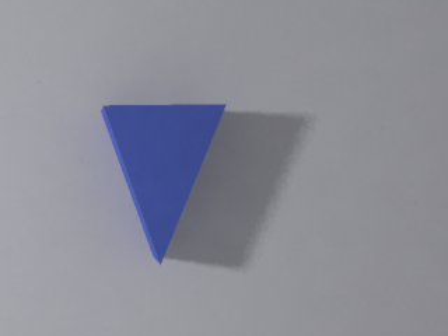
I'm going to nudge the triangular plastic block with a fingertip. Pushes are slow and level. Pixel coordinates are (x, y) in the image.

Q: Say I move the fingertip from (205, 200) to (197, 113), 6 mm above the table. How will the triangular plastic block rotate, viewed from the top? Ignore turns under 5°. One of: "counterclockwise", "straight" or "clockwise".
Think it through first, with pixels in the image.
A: In the image, it goes mostly up.
The center of mass is at (159, 160).
The push's line passes right of the center of mass.
Pushing up, right of the center of mass, turns it counterclockwise.
Answer: counterclockwise
